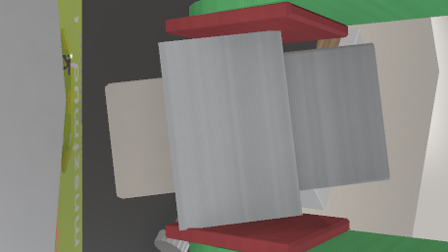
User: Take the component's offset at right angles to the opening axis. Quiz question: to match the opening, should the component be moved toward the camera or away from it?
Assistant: Toward it
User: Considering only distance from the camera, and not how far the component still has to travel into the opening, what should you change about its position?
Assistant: Move it closer to the camera
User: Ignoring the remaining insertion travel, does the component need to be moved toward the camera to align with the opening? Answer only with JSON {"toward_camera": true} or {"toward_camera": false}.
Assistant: {"toward_camera": true}
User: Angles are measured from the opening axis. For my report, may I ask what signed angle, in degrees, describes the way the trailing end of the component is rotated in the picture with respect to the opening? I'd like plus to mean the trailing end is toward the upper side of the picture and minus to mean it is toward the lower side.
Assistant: +6°
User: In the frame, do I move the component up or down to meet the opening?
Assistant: up
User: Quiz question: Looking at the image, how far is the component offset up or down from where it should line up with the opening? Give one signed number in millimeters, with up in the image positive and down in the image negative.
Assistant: -6.4 mm
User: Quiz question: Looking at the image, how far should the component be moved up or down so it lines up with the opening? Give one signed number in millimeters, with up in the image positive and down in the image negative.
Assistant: +6.4 mm
